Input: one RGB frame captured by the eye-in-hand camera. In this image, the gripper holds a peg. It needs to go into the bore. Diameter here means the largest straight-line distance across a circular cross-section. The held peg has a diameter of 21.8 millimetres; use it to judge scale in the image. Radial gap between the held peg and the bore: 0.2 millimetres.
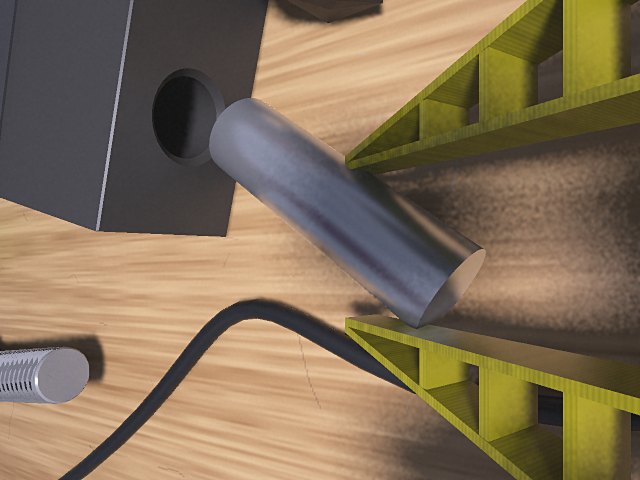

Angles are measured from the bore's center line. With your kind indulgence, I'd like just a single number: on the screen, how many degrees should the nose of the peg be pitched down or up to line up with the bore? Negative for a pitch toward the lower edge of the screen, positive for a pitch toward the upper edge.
-21°

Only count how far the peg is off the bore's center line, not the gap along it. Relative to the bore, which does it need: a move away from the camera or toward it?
toward

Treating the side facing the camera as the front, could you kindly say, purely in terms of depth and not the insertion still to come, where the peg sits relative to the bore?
Behind it

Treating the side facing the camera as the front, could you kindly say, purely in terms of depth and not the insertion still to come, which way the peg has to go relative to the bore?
Toward the front

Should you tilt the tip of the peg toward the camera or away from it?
toward

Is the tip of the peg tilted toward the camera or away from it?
away

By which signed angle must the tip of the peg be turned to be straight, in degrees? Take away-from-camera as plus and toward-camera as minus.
-6°

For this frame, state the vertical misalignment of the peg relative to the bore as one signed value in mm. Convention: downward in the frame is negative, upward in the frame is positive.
-2.8 mm

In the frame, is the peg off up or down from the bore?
down

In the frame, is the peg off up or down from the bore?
down
